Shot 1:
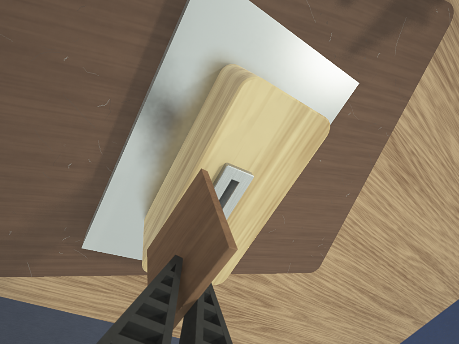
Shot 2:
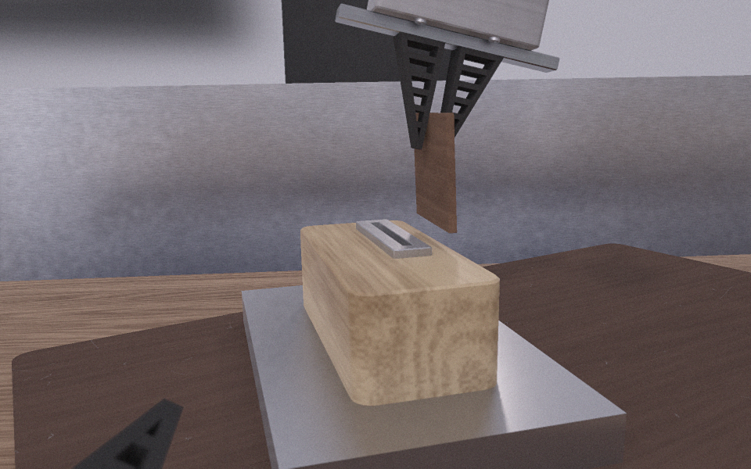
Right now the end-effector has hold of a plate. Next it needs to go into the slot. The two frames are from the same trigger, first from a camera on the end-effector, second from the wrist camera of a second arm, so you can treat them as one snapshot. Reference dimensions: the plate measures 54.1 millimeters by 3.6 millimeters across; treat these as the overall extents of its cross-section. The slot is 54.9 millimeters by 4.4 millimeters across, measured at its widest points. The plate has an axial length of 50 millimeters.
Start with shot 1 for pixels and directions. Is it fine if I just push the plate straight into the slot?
No. Roll the plate 4° anticlockwise, as seen from its rear end. Shift the plate 16.4 mm to the right and 14.0 mm further from the camera. Then slide it straight in.
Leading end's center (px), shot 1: (175, 212)
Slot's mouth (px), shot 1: (210, 221)
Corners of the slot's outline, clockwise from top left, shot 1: (231, 179), (239, 182), (191, 258), (184, 256)
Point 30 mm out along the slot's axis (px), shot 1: (222, 263)
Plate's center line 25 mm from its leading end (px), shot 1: (181, 249)
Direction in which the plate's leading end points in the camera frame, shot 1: [-0.26, -0.49, 0.83]
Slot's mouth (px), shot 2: (389, 232)
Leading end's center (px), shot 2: (435, 222)
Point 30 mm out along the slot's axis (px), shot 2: (389, 167)
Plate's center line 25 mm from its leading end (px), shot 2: (433, 168)
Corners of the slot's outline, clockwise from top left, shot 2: (370, 222), (378, 221), (413, 244), (403, 245)
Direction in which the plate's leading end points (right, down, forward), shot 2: [0.06, 0.98, 0.21]
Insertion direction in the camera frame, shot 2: [0.02, 0.98, 0.22]
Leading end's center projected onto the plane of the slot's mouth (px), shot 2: (435, 230)
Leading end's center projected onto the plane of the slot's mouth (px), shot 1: (175, 207)

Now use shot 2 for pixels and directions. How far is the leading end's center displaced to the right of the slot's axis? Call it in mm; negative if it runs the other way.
+21.0

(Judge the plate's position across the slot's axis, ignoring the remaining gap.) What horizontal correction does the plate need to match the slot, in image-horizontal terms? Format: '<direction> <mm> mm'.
left 21.0 mm
